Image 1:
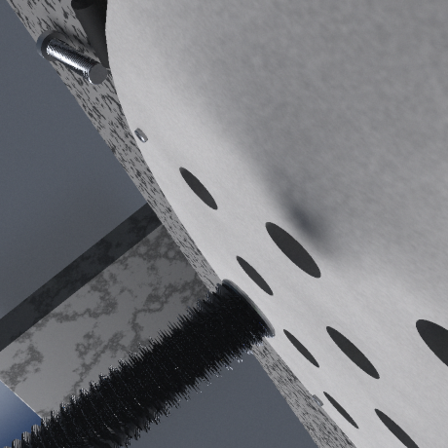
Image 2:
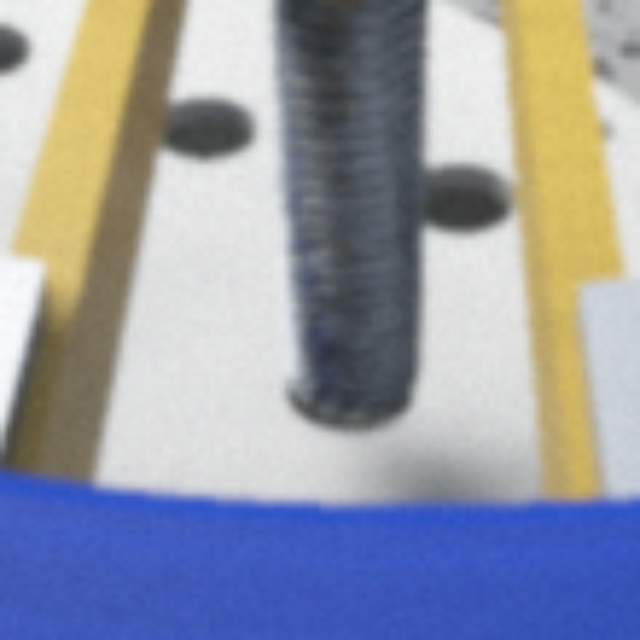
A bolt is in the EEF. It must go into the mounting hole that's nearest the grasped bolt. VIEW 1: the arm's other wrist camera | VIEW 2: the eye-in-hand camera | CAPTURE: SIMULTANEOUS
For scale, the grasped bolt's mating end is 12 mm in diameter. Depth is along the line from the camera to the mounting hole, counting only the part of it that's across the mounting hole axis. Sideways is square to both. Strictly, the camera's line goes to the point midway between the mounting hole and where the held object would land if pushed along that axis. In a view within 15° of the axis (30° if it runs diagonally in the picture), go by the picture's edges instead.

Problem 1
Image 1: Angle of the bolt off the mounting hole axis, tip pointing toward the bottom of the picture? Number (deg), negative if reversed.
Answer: 0
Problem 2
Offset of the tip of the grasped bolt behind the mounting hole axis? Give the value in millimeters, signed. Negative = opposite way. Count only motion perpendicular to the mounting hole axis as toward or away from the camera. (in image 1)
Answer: -8.0
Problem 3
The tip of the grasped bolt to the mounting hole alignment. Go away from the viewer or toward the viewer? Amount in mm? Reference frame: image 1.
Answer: 8.0 mm away
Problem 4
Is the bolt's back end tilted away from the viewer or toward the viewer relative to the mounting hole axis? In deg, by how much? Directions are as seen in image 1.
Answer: 0°
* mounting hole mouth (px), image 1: (292, 249)
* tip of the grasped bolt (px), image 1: (250, 305)
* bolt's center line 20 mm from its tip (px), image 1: (154, 379)
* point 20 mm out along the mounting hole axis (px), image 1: (203, 318)
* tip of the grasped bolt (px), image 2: (354, 370)
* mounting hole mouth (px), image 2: (350, 387)
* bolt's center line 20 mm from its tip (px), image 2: (351, 230)
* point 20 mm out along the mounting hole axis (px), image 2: (346, 262)
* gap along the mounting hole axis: 13.4 mm
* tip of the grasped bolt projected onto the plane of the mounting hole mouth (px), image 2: (356, 450)
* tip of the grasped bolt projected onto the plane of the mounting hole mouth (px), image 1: (315, 255)
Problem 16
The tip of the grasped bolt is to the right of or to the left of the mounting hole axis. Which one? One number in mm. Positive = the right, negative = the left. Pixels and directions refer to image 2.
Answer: 0.4
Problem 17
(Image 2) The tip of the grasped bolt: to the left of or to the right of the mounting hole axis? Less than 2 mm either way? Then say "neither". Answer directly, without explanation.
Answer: neither
